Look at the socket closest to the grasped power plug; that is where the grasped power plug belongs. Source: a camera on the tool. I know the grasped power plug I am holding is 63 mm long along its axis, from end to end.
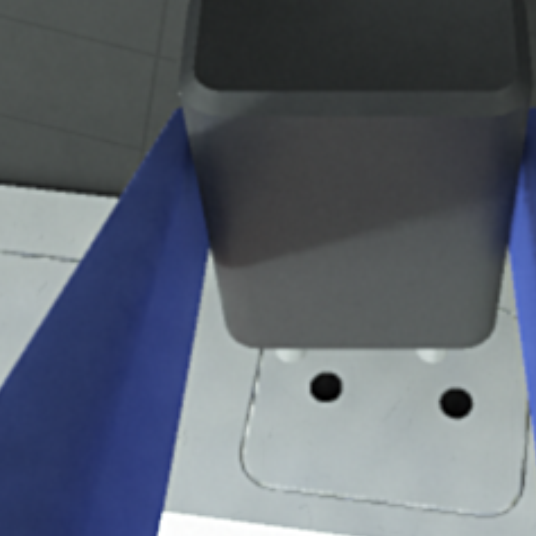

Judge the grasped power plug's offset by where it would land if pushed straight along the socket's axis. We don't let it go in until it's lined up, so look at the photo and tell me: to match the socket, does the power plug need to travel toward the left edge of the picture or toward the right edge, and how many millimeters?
Toward the right edge, 4 mm
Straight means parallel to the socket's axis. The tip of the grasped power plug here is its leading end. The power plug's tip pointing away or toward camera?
toward
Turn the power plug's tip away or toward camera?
away
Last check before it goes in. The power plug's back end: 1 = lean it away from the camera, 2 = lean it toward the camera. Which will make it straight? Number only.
2
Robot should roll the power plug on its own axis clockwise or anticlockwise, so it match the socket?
clockwise
